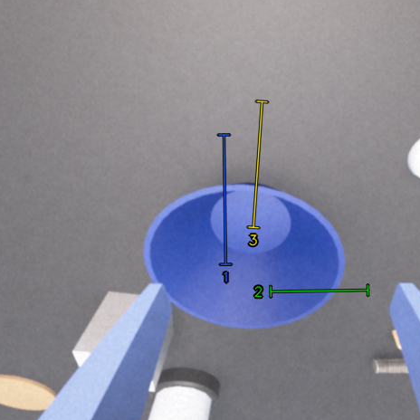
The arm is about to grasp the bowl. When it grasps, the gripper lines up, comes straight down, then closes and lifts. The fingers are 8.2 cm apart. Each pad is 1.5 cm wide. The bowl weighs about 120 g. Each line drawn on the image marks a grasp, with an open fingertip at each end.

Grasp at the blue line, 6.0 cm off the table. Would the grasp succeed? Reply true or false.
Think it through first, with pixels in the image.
Open fingertips: (225, 264) and (223, 134)
Way in: clear.
Between the pads: nothing. They close 0.6 cm short of it.
Answer: false
